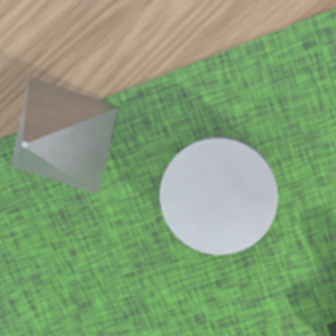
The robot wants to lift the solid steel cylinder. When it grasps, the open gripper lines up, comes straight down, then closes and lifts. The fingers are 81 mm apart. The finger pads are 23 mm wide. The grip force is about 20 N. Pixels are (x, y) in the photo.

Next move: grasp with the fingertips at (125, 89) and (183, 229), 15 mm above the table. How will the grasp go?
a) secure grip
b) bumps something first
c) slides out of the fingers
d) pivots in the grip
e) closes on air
b
